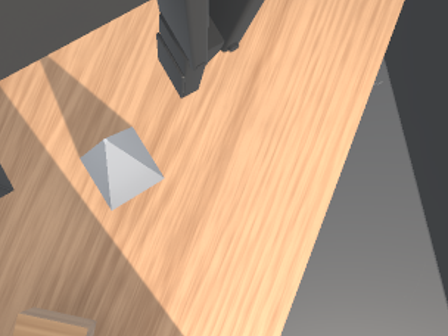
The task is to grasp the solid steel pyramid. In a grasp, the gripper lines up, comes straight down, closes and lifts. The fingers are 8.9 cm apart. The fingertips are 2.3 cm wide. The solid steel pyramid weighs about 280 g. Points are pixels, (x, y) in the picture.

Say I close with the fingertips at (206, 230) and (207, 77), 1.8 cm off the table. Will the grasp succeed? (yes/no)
no
